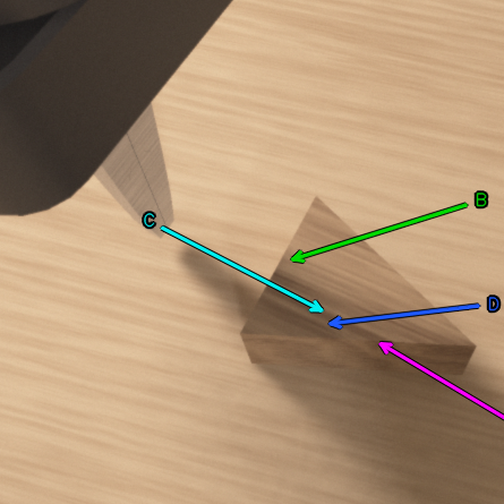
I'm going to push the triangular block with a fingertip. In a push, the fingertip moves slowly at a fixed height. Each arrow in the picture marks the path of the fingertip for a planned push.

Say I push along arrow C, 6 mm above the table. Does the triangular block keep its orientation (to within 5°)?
Yes.
